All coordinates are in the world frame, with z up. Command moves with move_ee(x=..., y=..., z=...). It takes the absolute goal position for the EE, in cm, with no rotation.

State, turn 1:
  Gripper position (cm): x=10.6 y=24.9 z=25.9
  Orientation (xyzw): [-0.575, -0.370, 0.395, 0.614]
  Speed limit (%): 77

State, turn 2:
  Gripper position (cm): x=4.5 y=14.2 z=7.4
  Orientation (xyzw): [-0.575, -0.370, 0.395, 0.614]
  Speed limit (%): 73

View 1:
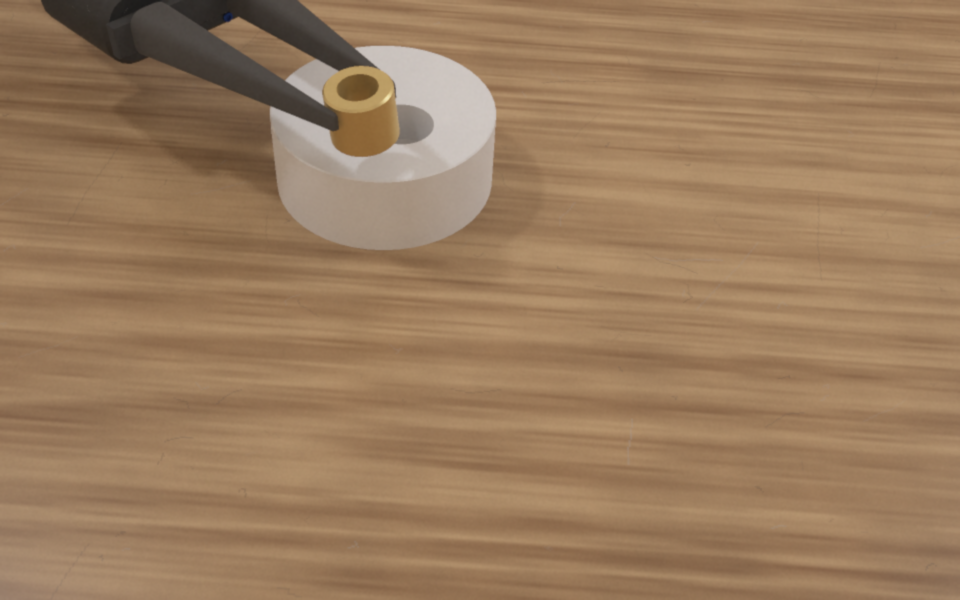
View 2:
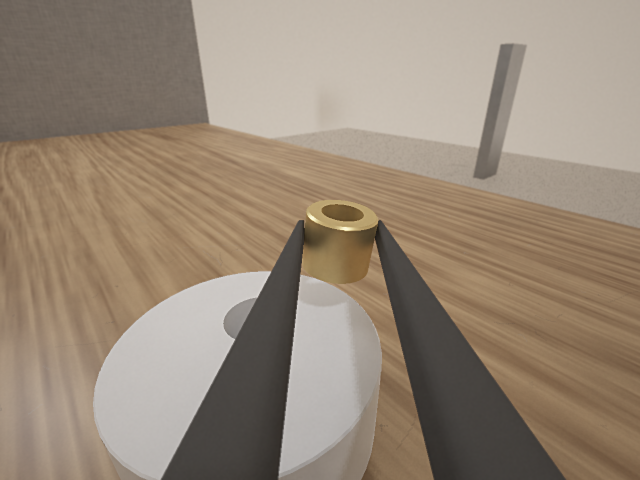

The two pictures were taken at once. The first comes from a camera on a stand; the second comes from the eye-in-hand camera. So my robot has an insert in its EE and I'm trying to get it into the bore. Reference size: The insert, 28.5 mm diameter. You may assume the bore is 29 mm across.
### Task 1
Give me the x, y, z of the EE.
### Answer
x=4.5 y=14.2 z=7.4
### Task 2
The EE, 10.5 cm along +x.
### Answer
move_ee(x=15.0, y=14.2, z=7.4)
